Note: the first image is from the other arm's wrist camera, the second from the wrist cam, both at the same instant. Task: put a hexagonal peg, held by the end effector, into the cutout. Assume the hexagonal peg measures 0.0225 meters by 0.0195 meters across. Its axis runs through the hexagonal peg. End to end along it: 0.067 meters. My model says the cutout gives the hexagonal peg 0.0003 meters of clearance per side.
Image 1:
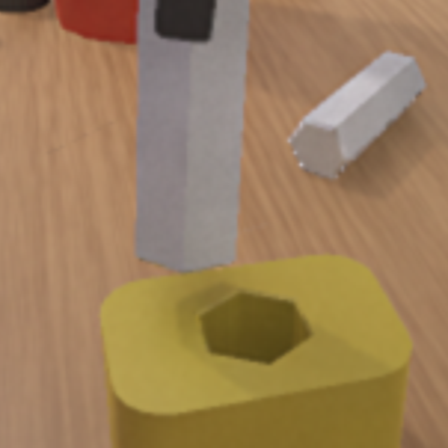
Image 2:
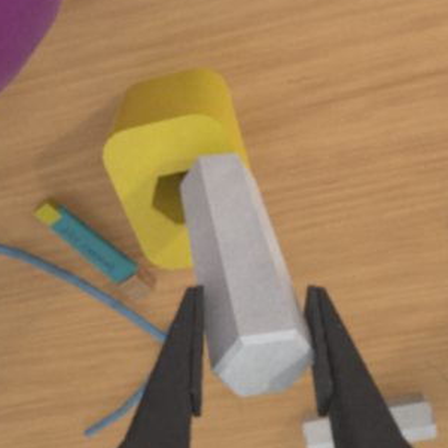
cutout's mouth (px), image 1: [253, 324]
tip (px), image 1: [187, 251]
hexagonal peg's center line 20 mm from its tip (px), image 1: [190, 158]
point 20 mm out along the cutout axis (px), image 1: [255, 240]
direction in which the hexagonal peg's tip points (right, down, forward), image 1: [-0.08, 0.94, 0.35]
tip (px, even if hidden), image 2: [217, 180]
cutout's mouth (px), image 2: [184, 199]
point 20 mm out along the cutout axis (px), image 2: [180, 237]
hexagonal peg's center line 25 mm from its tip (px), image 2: [231, 234]
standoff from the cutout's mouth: 9.6 mm
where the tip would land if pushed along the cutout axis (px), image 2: [217, 163]
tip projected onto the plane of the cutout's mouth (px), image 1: [188, 290]
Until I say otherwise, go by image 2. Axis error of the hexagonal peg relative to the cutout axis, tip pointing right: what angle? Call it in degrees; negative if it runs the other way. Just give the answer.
-9
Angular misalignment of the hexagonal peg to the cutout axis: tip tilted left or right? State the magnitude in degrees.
9 degrees left
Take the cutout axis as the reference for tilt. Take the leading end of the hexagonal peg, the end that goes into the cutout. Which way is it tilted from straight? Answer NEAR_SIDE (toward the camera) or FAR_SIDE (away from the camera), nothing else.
NEAR_SIDE
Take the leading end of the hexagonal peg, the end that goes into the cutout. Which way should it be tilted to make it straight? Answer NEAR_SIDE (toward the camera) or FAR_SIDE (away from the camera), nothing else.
FAR_SIDE
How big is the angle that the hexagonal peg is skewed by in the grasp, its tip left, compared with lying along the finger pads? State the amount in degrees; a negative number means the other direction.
+9
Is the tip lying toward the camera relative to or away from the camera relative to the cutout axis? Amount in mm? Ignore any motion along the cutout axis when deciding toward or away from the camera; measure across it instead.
14.4 mm toward
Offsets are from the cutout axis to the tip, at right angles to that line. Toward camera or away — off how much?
14.4 mm toward the camera.
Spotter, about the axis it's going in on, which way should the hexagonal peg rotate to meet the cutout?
Counterclockwise
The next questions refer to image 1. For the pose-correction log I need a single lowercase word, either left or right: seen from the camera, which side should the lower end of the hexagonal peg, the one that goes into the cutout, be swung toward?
right
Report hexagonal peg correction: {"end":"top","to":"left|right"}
{"end":"top","to":"left"}
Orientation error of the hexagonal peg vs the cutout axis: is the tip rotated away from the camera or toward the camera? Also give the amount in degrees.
9 degrees toward
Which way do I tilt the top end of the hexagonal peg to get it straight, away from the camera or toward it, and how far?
Toward the camera, 9 degrees
